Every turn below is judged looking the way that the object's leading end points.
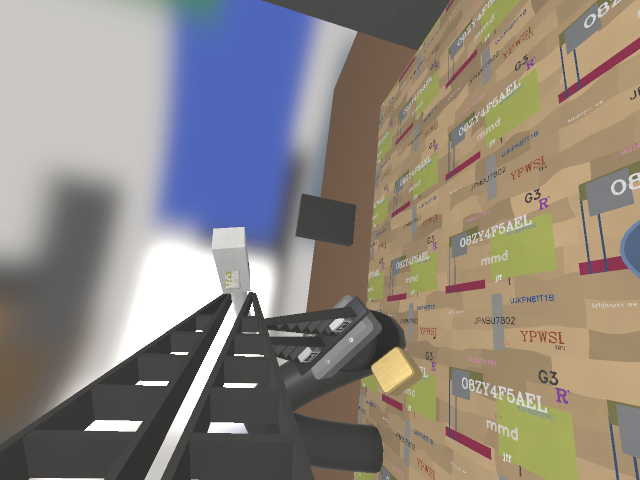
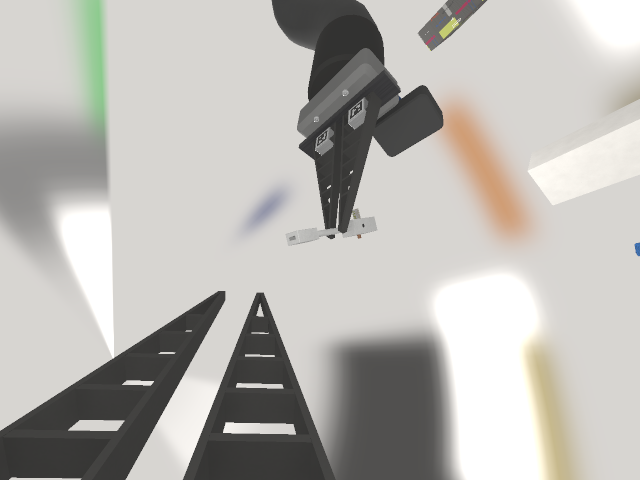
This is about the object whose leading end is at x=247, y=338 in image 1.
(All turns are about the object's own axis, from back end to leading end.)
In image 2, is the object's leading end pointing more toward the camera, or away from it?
Toward
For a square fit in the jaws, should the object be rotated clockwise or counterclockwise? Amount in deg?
Clockwise, 9.1°
